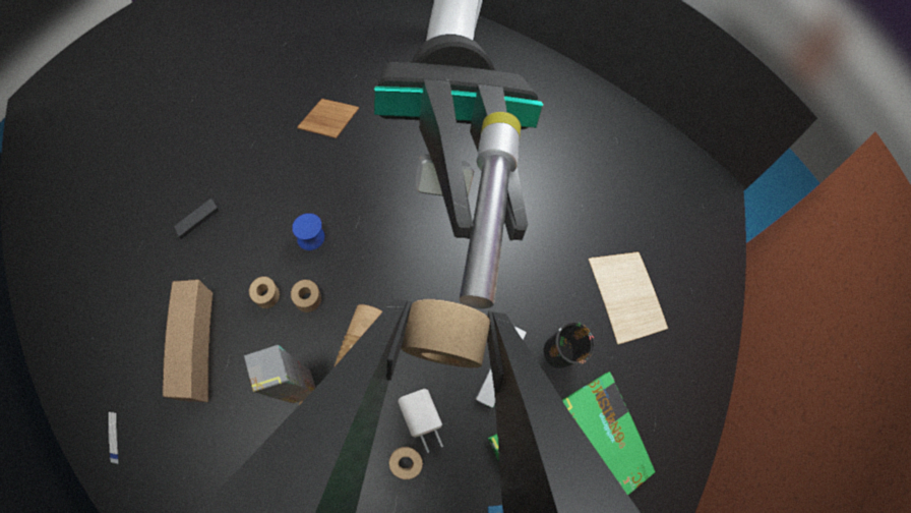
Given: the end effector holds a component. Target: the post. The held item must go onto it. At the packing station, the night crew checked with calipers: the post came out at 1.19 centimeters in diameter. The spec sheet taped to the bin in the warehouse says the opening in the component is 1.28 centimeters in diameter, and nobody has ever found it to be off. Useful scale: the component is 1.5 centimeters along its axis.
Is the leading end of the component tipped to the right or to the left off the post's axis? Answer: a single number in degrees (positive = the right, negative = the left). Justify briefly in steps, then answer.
Leading end at (450, 314)
10 mm back along its center line: (444, 342)
If it were straight, that would be at (445, 342)
The difference has a component of 0.9 px to the left
At about 3.06 px/mm, that's 0.9 / 3.06 = 0.3 mm
Its tail end leans asin(0.3 / 10) = 2° that way, so its leading end points to the right
Answer: 2
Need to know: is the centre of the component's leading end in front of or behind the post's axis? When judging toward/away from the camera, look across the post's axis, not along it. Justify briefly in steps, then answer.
Leading end at (450, 314), post at (476, 302)
Gap along the axis ≈ 4.9 mm
Pushed straight on, it lands at (453, 300)
Its miss has a component of 2.3 px away from the viewer
Scale that way ≈ 1.03 px/mm
Offset = 2.3 / 1.03 = 2.2 mm
Answer: behind
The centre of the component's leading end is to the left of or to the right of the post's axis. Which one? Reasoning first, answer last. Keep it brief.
Leading end at (450, 314), post at (476, 302)
Gap along the axis ≈ 4.9 mm
Pushed straight on, it lands at (453, 300)
Its miss has a component of 23.2 px to the left
Scale that way ≈ 2.97 px/mm
Offset = 23.2 / 2.97 = 7.8 mm
Answer: left
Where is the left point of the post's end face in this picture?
(458, 299)
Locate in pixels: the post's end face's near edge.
(478, 296)
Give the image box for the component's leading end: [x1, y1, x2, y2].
[412, 299, 489, 326]
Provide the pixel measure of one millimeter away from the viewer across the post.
1.1
